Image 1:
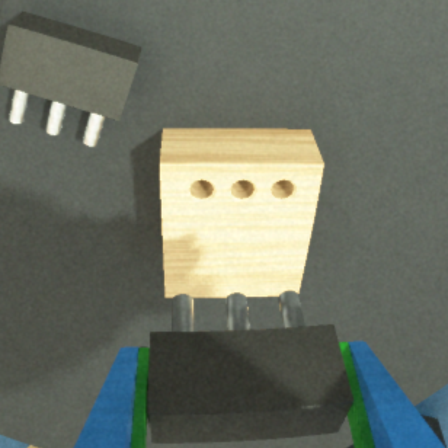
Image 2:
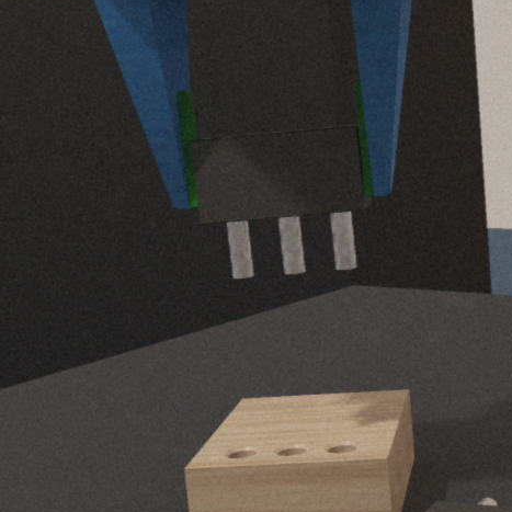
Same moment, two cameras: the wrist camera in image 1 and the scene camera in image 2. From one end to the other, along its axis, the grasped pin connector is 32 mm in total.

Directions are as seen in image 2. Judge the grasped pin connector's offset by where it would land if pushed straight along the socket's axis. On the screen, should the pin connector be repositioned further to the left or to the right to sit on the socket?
It should be repositioned further to the left.
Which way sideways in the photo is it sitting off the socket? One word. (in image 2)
right
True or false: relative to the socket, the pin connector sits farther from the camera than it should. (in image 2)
False
